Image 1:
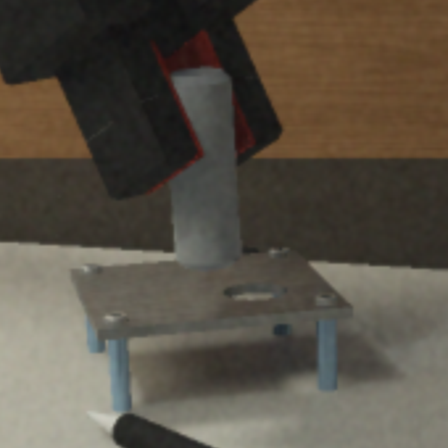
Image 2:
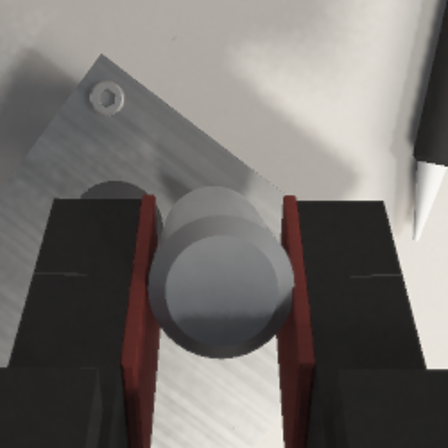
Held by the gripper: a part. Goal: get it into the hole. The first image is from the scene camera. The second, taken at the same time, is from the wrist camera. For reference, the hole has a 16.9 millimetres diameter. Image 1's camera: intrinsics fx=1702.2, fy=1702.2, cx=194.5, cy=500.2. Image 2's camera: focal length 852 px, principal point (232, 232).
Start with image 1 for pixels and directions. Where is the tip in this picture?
(209, 264)
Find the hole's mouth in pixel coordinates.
(255, 291)
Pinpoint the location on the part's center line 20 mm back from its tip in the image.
(203, 185)
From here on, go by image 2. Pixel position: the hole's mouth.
(115, 228)
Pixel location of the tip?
(213, 234)
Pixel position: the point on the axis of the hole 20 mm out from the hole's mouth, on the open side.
(99, 243)
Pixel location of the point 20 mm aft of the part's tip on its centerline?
(216, 253)
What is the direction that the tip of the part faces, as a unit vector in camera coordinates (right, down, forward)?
[-0.04, -0.13, 0.99]
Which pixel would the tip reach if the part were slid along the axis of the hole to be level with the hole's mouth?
(213, 227)
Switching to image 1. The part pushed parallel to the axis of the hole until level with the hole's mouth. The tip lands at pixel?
(210, 306)
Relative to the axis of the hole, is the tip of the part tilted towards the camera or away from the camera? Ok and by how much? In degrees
1° away
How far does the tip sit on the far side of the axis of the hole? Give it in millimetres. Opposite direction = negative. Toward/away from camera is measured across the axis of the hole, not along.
-13.1
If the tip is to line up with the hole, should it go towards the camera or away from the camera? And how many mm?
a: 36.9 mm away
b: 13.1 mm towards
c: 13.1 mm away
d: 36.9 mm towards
c
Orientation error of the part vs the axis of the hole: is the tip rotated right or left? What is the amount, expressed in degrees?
1° right
